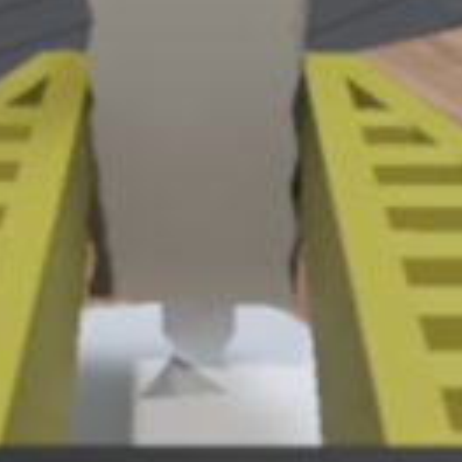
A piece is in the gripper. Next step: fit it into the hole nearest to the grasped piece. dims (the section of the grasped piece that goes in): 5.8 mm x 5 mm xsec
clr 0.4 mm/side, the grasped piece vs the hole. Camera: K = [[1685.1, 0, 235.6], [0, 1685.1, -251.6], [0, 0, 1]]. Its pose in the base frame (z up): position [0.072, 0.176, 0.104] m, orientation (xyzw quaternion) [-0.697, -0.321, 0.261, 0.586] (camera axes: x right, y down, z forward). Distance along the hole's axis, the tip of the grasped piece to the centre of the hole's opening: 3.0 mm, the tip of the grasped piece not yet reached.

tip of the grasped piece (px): [199, 346]
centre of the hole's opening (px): [180, 381]
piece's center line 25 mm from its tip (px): [202, 36]
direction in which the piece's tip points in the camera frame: [-0.01, 0.99, 0.17]
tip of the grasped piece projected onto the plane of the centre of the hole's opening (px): [199, 381]
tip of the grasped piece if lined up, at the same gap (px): [180, 345]
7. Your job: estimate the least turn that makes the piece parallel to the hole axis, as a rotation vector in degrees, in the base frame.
[0, 0, 0]
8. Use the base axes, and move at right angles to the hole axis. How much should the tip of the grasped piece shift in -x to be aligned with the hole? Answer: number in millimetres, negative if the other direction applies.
1
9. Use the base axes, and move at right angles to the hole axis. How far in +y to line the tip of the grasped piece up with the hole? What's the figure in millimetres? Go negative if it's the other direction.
-1
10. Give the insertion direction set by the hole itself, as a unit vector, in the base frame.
[0.00, 0.00, -1.00]
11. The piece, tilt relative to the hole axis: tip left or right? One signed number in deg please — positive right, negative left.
0
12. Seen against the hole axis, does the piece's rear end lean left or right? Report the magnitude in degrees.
0°
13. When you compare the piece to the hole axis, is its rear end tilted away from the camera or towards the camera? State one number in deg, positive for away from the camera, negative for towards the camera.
1
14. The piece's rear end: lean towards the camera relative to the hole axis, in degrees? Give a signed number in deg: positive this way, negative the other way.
-1
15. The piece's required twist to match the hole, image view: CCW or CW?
CCW
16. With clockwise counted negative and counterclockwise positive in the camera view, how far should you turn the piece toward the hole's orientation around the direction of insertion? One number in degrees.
+14°
